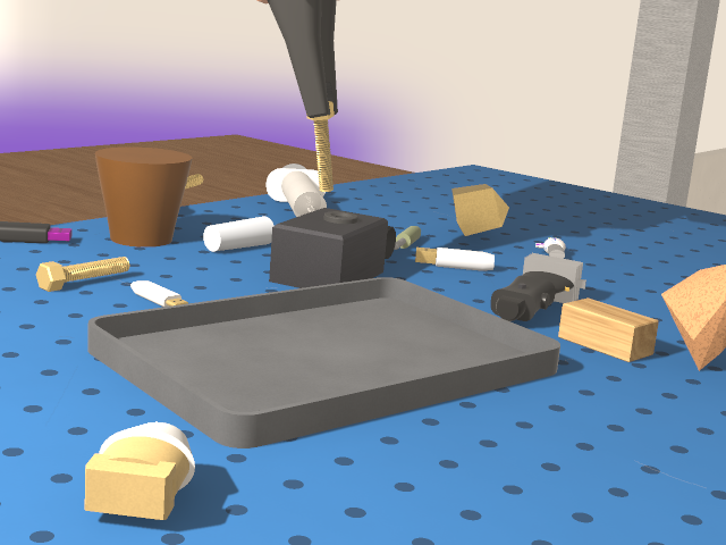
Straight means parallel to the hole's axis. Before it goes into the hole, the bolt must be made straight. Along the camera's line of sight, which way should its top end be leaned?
Away from the camera
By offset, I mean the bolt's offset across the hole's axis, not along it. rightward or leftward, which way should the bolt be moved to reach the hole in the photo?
rightward
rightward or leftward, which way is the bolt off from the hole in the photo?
leftward
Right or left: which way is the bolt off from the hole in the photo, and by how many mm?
Left, 9 mm
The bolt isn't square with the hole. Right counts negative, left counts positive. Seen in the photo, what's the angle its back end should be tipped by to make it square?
-9°
